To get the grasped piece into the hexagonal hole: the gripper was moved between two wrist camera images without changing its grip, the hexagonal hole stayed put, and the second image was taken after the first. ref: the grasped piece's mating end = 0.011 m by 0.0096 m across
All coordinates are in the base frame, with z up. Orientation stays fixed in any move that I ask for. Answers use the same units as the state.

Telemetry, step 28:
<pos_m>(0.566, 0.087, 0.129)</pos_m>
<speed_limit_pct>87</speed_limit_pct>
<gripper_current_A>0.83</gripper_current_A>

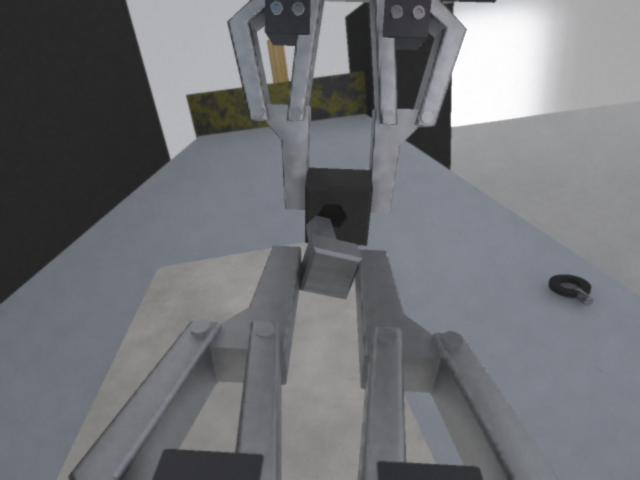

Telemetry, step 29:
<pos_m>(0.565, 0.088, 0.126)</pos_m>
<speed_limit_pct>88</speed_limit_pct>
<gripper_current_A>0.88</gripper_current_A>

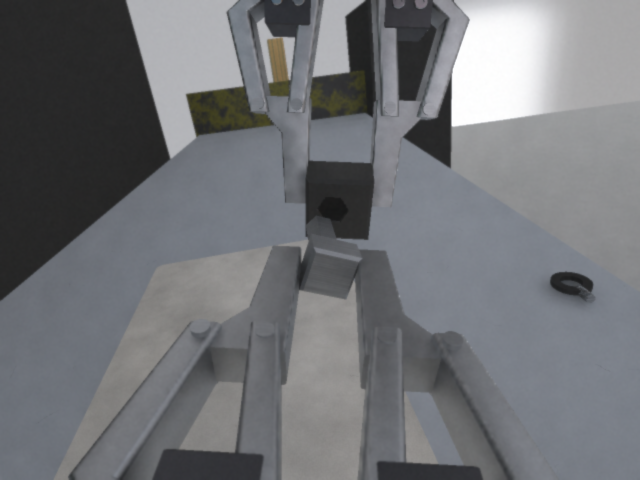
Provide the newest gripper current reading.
0.88 A

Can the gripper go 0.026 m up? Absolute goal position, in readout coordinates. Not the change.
(0.565, 0.088, 0.152)

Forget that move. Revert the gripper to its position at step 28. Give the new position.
(0.566, 0.087, 0.129)
